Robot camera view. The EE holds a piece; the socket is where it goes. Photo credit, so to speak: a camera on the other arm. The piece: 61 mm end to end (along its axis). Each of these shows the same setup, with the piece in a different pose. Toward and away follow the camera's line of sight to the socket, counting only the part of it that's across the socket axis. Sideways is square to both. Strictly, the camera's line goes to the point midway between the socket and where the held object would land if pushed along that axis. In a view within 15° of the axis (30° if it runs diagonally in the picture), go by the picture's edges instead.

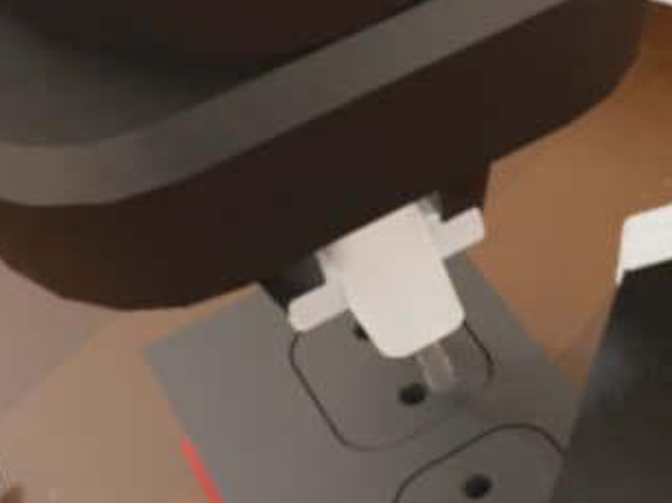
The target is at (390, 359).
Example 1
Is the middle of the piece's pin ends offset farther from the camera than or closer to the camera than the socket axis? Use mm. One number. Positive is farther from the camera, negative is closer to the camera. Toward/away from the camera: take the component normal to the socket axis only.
-3
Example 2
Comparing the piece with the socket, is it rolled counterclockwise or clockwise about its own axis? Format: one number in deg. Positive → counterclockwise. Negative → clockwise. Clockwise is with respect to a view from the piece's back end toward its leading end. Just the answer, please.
0
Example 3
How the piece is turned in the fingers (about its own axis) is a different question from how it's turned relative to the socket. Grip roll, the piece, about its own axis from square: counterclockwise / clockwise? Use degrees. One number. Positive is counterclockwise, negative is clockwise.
0
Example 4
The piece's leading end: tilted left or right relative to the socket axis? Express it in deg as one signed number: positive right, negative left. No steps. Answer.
0
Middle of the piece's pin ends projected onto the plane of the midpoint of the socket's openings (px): (424, 359)

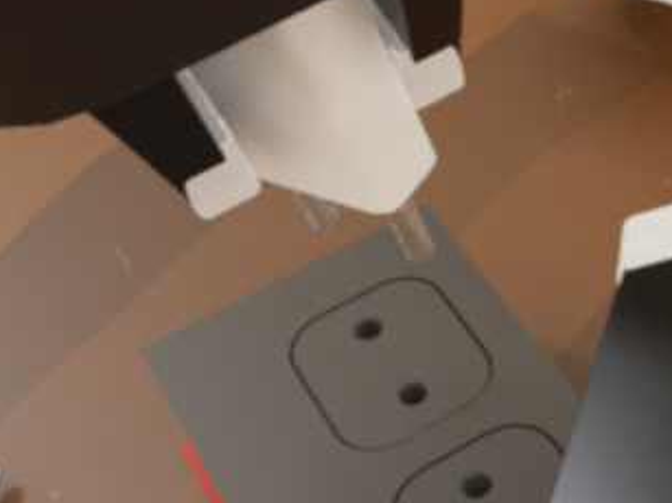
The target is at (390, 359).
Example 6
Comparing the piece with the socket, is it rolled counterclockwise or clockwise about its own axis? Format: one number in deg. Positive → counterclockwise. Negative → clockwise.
29
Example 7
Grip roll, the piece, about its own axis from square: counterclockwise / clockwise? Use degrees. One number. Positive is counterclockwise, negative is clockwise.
29
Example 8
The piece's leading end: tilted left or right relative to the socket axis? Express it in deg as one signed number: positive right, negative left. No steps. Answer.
3
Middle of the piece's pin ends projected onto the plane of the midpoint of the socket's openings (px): (427, 351)

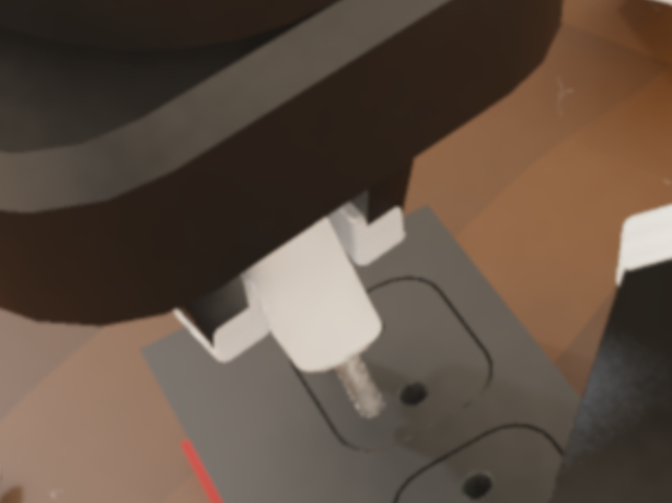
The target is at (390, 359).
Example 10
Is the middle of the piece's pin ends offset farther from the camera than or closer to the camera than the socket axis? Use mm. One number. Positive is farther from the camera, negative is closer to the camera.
-3
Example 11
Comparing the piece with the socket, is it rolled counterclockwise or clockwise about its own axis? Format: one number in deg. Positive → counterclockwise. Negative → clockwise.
2
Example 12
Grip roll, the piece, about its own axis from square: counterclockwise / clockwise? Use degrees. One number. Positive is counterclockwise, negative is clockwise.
-9
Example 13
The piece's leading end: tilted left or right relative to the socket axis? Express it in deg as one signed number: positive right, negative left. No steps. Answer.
0
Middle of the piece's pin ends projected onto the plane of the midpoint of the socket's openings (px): (355, 389)

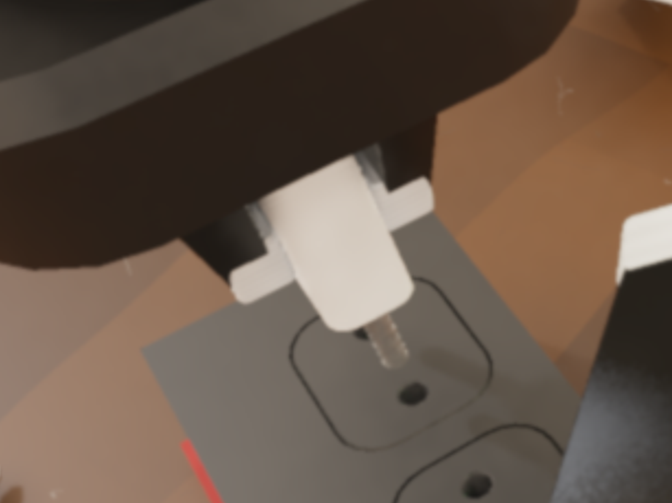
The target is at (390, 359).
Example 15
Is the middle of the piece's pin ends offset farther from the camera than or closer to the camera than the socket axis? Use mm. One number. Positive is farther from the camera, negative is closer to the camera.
0
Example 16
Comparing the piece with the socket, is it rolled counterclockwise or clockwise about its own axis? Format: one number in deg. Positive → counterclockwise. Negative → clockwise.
0
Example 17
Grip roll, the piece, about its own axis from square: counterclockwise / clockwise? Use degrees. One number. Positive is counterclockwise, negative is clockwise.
0
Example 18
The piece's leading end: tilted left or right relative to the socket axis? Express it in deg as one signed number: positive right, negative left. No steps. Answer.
0
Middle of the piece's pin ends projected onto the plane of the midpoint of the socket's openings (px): (390, 359)

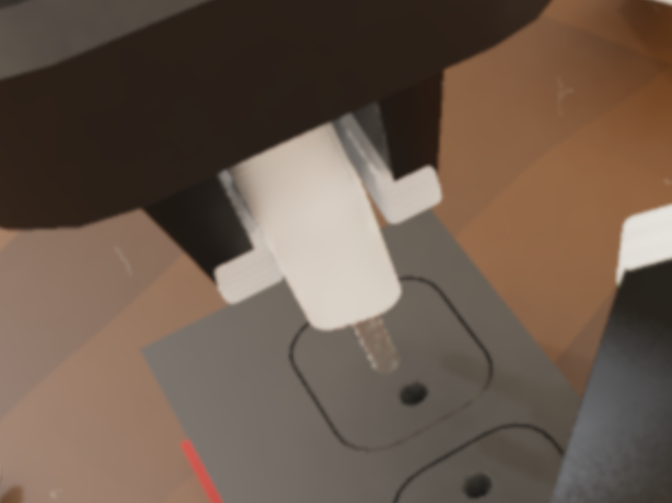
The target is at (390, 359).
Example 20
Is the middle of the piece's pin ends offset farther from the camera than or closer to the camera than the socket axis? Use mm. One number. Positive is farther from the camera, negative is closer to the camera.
-2
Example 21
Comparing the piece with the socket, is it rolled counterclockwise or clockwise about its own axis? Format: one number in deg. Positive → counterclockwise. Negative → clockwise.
-11
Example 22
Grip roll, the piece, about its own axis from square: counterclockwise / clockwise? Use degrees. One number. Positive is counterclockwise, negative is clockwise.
-11
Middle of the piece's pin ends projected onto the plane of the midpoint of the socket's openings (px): (395, 367)

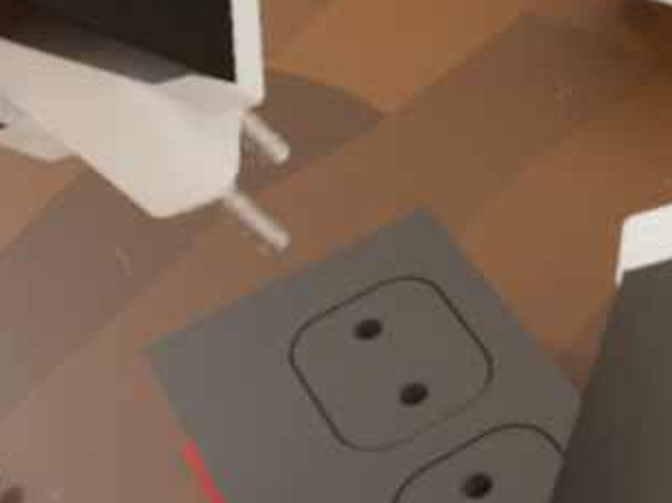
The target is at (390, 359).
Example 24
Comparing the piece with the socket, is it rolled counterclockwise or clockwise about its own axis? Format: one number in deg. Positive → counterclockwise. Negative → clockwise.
-23
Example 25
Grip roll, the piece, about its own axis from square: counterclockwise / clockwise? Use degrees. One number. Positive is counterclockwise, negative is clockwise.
14
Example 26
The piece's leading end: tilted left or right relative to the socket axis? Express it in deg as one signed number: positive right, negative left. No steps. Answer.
16
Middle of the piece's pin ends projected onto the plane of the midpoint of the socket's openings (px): (369, 368)

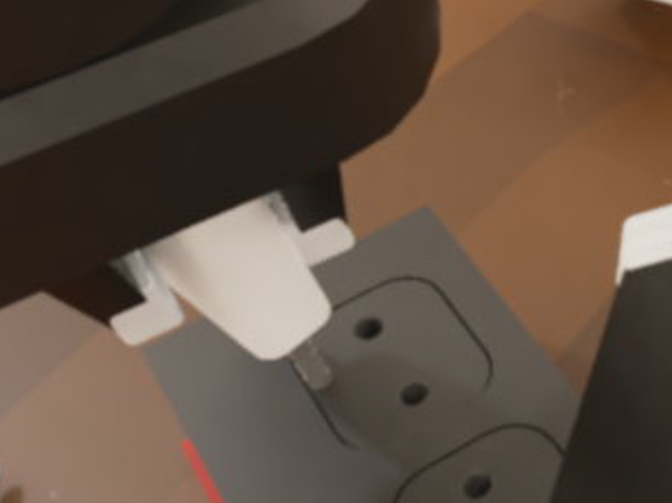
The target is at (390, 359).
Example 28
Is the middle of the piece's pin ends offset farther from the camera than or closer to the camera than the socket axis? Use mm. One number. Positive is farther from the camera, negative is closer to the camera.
12
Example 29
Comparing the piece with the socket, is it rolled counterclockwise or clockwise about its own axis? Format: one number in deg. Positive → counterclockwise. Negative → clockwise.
14
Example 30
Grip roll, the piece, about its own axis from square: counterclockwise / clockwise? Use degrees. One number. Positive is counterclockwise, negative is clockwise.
18
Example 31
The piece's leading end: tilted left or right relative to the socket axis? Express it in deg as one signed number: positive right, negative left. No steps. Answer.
2
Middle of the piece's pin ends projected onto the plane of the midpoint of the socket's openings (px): (289, 356)
